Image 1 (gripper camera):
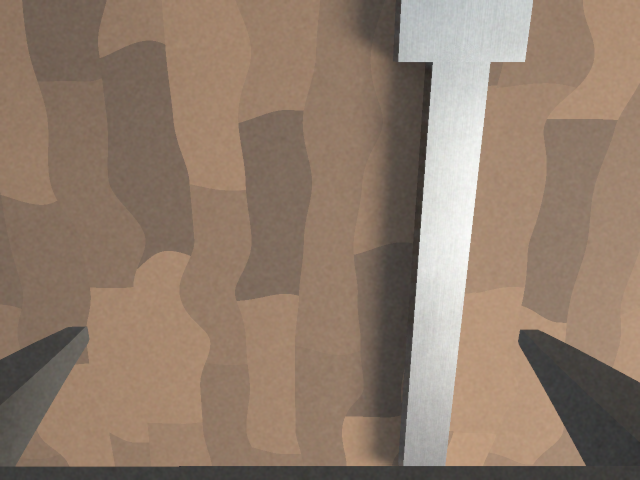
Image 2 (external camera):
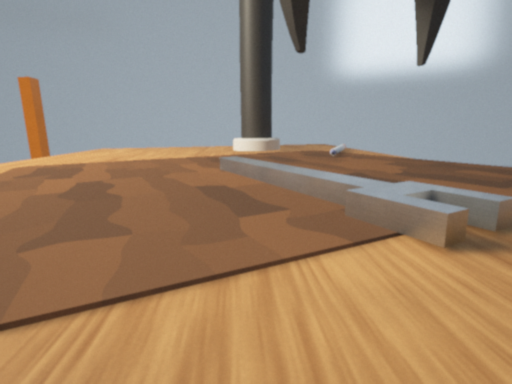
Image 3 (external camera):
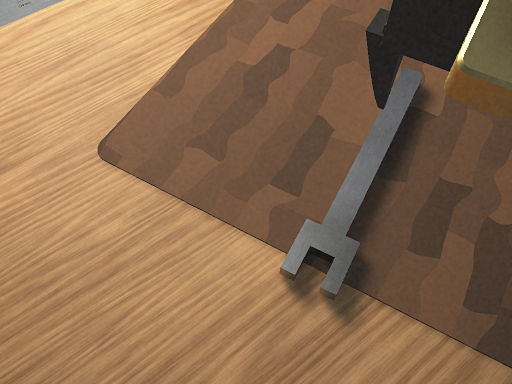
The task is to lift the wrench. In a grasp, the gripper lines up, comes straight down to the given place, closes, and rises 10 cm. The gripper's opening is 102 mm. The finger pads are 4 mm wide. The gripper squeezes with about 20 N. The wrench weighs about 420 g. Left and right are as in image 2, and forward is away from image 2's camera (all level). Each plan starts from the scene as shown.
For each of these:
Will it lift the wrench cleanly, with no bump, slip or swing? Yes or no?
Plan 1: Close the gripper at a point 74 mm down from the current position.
No
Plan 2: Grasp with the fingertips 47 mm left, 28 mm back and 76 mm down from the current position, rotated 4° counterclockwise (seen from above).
Yes
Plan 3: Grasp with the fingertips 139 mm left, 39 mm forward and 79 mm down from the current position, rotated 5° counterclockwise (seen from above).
No
